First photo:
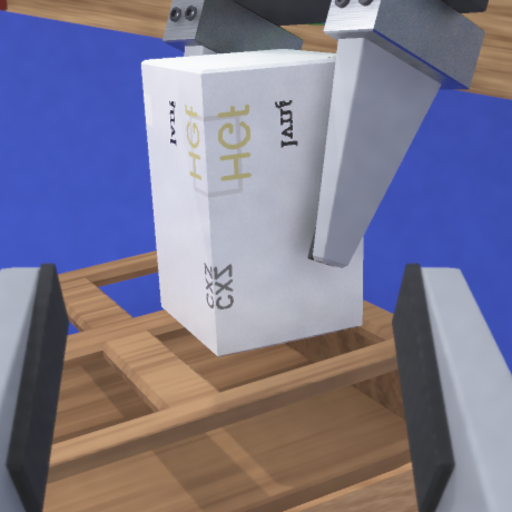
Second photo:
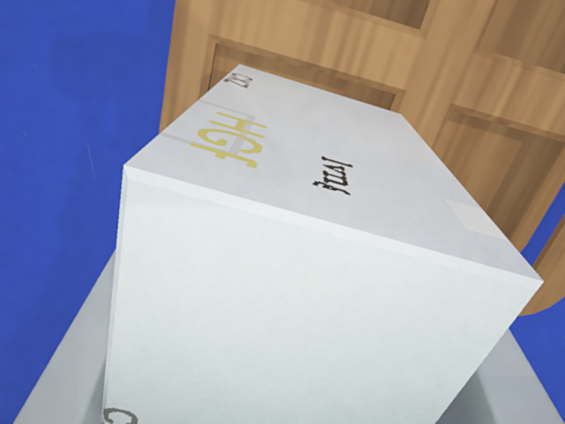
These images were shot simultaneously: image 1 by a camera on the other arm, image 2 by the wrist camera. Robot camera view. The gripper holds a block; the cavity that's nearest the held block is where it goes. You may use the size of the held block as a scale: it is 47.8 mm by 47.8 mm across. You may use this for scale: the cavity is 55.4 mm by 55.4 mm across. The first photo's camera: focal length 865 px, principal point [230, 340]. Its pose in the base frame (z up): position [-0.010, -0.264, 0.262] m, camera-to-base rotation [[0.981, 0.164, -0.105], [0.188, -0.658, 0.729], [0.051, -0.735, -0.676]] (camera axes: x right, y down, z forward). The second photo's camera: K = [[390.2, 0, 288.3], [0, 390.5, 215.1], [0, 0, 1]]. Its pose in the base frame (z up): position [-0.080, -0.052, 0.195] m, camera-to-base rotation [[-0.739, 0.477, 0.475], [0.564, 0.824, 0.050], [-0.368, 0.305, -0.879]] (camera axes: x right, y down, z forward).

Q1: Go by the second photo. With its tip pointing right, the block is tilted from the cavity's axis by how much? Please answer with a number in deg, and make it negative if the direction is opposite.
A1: +2.5

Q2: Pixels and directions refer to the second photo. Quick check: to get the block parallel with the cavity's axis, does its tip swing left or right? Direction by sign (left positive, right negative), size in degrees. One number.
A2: +2.5

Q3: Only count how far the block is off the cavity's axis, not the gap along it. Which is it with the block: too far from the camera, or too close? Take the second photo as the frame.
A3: Too far from the camera, 0.9 mm.

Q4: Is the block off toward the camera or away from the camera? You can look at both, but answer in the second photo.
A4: away from the camera

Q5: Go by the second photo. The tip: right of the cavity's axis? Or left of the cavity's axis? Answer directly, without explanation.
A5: Right

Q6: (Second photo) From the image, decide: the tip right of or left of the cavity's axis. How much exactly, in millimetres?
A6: Right, 4.1 mm

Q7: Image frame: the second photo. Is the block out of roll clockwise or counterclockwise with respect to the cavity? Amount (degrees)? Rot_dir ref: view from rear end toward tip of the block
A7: Clockwise, 1.3 degrees

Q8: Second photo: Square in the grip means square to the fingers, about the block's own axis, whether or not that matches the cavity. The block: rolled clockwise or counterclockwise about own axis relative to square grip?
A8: Clockwise
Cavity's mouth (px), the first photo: [265, 333]
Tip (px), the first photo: [257, 317]
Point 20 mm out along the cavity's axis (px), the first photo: [259, 273]
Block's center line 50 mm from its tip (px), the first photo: [251, 159]
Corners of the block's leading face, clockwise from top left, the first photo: [165, 309], [288, 285], [358, 327], [219, 357]
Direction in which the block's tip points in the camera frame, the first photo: [0.05, 0.92, 0.38]
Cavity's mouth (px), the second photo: [284, 158]
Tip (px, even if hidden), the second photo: [297, 165]
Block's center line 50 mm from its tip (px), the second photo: [292, 255]
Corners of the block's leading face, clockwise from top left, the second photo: [242, 68], [396, 115], [342, 243], [211, 208]
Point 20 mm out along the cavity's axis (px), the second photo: [283, 180]
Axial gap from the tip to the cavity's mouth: 4.0 mm
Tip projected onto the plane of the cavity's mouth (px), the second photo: [297, 161]
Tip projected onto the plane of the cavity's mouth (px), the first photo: [259, 329]

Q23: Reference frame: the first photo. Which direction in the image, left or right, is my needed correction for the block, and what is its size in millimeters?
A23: Right, 2.0 mm

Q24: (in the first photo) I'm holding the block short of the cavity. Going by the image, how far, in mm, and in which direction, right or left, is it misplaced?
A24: 2.0 mm, left
